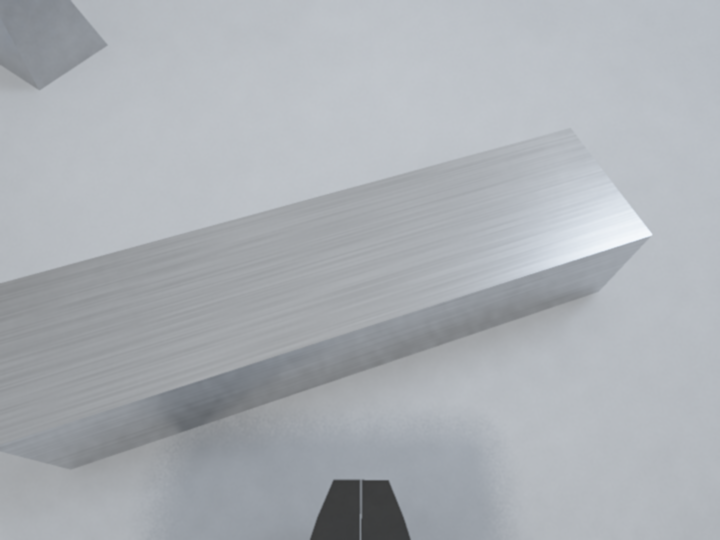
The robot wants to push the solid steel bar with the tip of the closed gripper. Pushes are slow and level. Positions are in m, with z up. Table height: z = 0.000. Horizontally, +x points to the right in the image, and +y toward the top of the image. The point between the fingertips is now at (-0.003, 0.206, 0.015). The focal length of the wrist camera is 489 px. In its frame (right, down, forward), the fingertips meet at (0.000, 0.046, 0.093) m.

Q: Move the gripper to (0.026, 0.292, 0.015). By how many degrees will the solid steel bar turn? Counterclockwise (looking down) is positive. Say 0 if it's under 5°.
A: 31

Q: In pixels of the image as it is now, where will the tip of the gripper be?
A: (468, 162)

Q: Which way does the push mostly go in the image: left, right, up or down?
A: up

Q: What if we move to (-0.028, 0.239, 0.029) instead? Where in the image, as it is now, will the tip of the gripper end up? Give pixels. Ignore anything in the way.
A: (234, 318)

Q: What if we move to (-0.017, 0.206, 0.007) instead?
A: (295, 512)

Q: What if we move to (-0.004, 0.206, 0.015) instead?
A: (360, 509)
